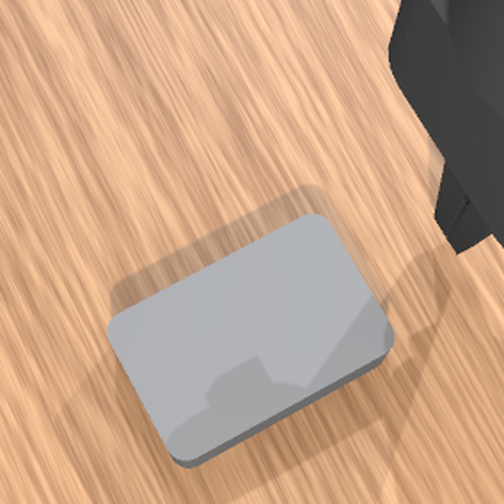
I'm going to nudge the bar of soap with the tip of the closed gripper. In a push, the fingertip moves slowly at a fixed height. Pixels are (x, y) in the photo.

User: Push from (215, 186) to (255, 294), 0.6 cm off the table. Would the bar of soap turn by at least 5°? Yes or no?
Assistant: Yes
